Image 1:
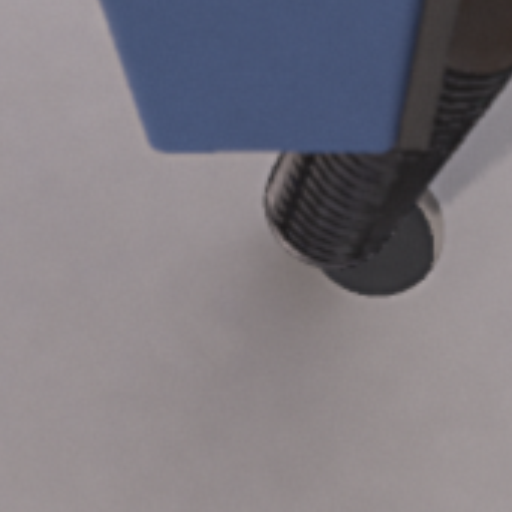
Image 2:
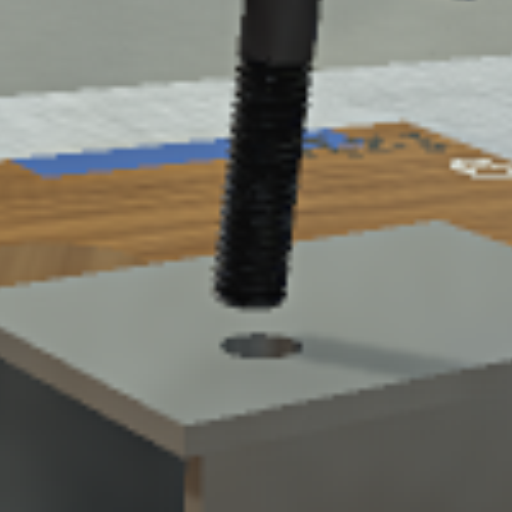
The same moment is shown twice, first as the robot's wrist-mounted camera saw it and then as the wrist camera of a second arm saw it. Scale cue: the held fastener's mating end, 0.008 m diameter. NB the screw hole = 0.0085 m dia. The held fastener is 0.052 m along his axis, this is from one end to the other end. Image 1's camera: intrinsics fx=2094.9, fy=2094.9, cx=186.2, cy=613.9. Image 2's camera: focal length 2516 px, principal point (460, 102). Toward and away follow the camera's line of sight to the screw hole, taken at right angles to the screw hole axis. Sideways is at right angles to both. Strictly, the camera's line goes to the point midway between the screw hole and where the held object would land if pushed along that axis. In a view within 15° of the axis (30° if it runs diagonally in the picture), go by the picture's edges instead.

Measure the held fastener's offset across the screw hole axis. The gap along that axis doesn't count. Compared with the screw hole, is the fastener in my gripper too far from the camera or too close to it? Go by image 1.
It's too close to the camera.
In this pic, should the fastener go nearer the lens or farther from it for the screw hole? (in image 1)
Farther
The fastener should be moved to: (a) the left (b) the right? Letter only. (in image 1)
b
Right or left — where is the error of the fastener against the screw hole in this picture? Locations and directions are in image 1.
Left
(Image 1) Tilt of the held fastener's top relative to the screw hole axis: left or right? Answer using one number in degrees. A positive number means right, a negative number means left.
+4
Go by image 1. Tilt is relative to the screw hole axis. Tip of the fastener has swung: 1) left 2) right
1
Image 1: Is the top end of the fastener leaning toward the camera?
No
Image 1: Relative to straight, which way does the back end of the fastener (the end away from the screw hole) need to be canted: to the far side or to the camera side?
Camera side
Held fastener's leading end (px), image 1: (327, 207)
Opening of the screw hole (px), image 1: (375, 228)
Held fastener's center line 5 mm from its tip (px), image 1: (349, 174)
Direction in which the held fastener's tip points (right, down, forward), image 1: [-0.18, 0.18, 0.97]
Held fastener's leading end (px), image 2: (248, 296)
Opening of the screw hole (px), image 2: (261, 346)
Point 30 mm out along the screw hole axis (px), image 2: (269, 60)
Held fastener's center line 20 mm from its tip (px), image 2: (269, 114)
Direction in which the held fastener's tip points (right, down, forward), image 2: [-0.13, 0.95, 0.28]
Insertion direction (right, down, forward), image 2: [-0.05, 0.98, 0.21]
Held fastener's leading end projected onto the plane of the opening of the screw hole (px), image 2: (246, 336)
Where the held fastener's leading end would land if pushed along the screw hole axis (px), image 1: (317, 231)
